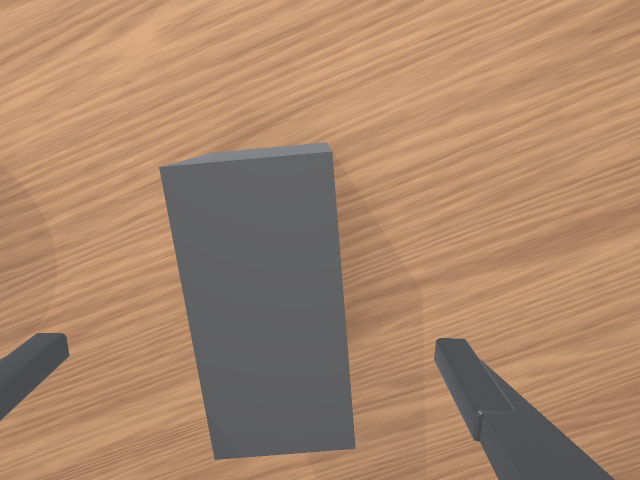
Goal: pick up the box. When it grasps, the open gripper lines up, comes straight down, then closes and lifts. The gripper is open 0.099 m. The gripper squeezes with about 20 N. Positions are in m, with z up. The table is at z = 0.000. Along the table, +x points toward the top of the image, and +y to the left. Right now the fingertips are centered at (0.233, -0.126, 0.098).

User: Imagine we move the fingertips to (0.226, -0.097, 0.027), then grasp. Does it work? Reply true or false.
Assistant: false

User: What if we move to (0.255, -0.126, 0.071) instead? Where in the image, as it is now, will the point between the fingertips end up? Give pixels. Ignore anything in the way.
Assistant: (262, 240)

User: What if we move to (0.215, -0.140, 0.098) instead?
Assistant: (304, 403)

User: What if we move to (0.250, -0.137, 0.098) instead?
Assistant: (291, 287)

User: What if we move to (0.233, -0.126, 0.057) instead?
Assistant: (269, 289)
